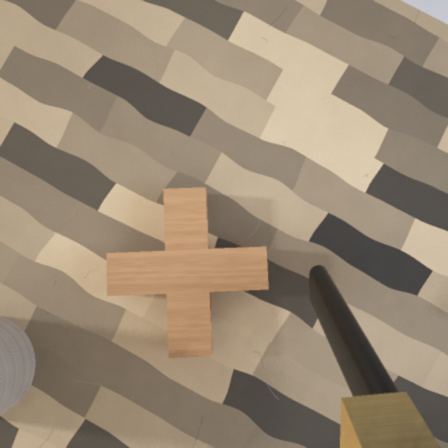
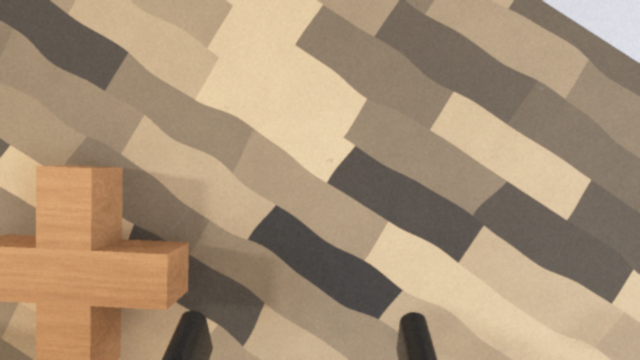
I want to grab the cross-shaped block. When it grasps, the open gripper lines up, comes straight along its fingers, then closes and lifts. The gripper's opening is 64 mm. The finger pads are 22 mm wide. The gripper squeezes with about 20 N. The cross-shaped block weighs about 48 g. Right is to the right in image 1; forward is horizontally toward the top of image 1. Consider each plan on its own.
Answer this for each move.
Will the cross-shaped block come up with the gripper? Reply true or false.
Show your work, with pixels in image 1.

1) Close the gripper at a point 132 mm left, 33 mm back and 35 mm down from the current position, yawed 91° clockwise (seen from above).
Open fingertips: [131, 277] and [136, 394]
Their height above the table: 10 mm
Way in: a finger hits the cross-shaped block at [107, 277].
Answer: false

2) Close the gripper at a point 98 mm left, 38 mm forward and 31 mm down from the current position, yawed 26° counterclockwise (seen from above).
Open fingertips: [144, 236] and [242, 178]
Their height above the table: 14 mm
Way in: a finger hits the cross-shaped block at [148, 261].
Answer: false
